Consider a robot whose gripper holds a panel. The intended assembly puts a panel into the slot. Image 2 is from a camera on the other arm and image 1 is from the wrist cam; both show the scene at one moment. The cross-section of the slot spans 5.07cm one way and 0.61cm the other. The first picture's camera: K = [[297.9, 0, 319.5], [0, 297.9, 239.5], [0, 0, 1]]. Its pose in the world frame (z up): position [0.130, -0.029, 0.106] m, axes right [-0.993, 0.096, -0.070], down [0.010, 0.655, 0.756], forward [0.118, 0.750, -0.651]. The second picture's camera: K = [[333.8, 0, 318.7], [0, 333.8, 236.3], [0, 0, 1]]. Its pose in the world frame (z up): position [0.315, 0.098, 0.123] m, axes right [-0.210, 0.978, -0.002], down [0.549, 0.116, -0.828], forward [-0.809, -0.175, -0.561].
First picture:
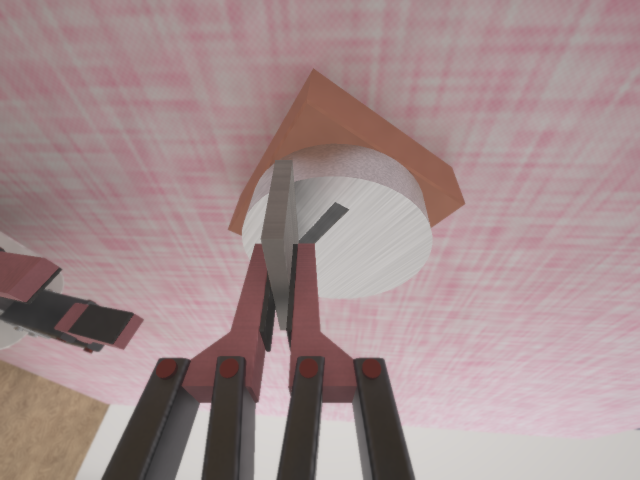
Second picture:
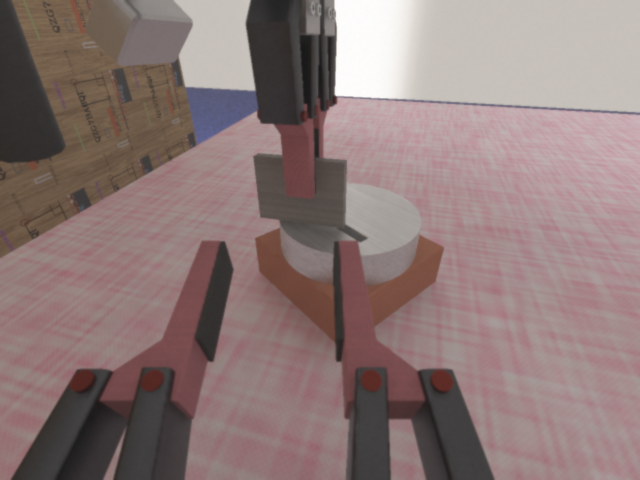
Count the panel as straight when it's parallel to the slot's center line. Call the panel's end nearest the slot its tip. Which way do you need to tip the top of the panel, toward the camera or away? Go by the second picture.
toward

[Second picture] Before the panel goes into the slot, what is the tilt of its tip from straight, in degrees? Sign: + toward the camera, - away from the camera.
+4°

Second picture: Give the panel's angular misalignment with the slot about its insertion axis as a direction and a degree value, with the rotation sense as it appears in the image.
anticlockwise 32 deg

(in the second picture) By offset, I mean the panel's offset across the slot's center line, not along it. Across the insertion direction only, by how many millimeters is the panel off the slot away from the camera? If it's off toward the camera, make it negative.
-1.5 mm

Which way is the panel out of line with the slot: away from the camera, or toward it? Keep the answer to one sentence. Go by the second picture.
It is out of line toward the camera.

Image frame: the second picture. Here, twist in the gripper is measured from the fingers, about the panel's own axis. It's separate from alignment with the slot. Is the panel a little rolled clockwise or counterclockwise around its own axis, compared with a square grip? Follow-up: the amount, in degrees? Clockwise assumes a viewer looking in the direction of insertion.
0 degrees
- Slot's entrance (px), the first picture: x=308, y=240
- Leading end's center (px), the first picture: x=289, y=214
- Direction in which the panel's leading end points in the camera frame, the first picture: [0.00, -0.73, 0.68]
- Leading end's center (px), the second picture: x=301, y=220
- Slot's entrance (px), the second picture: x=332, y=221
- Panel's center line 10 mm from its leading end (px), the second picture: x=301, y=204
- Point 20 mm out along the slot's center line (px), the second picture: x=333, y=190
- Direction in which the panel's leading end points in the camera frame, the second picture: [0.02, 0.87, 0.50]
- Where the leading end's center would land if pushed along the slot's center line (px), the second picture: x=301, y=222
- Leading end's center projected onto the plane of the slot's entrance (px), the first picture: x=289, y=212
